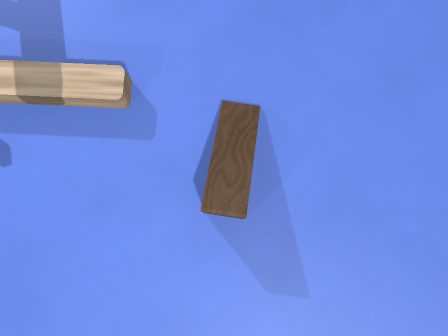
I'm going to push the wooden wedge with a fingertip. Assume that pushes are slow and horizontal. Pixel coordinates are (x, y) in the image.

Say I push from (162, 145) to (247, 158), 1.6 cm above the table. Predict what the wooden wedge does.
It slides, and turns clockwise by about 35° (seen from above).
